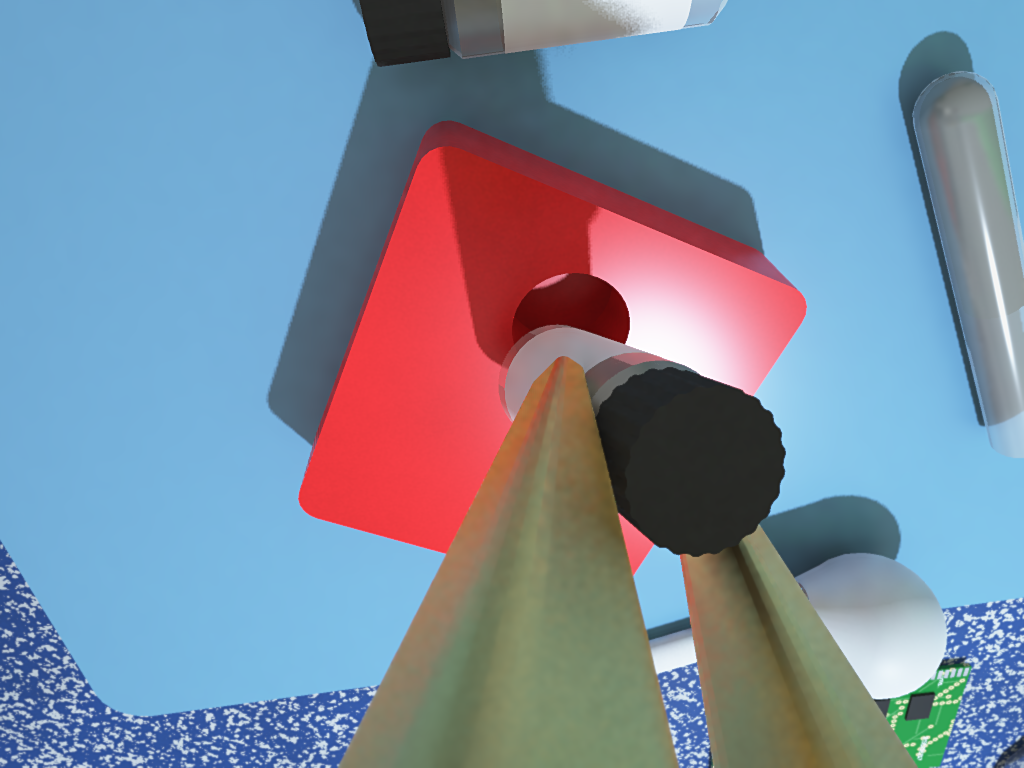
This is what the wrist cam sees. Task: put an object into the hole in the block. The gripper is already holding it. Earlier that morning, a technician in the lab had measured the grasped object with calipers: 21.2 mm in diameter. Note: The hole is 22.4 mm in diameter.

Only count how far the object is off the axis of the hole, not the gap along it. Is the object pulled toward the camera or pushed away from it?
pushed

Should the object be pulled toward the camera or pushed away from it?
pulled

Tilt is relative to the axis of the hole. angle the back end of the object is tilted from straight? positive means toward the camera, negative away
+15°

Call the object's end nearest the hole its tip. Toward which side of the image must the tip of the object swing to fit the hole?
Right

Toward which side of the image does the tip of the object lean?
Left

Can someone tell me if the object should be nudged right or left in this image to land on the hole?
It should be nudged right.

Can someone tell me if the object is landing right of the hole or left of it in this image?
It's landing left of it.
